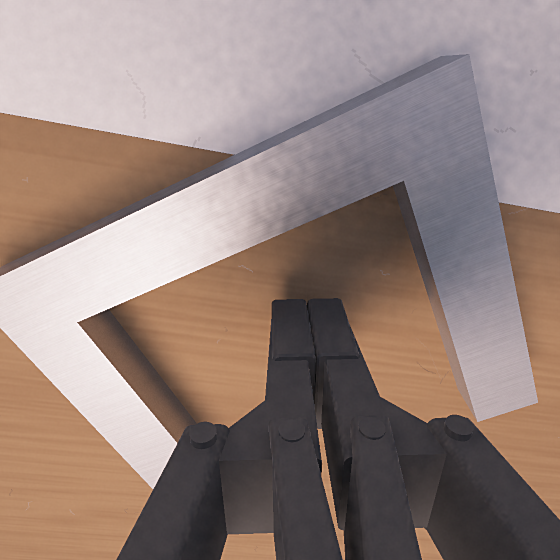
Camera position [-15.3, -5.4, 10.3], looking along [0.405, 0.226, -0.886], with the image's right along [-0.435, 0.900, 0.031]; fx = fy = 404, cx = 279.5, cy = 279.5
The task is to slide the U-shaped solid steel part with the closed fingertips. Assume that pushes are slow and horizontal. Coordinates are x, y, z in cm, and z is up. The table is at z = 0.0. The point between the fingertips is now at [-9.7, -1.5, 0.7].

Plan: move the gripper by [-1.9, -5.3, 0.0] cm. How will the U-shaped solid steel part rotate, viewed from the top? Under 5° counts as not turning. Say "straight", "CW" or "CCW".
straight

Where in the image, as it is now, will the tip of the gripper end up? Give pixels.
[145, 197]
